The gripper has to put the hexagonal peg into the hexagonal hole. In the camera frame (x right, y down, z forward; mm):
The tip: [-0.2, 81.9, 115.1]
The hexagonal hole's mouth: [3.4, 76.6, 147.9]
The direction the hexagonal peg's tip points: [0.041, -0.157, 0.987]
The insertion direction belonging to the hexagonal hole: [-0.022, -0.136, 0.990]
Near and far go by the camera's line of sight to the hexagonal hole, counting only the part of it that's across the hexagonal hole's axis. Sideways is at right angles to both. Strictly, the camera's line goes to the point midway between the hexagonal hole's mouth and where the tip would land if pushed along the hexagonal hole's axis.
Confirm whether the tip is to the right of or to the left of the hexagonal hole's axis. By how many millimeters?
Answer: Left, 4.4 mm

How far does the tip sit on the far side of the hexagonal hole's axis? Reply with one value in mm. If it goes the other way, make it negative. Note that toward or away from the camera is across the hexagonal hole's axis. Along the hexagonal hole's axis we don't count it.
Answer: +0.6

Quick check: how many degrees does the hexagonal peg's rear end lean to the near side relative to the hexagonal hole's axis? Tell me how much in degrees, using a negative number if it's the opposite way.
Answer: -1

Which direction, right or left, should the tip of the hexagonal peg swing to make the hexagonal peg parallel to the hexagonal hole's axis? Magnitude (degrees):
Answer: Left, 4°
